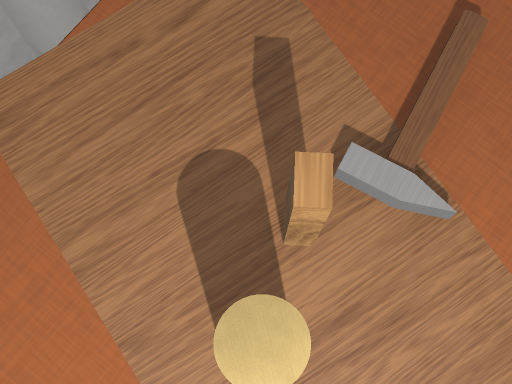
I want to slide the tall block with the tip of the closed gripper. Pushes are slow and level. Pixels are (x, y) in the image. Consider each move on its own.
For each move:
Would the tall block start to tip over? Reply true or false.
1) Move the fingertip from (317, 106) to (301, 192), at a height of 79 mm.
true
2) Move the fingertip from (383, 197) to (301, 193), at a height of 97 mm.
true
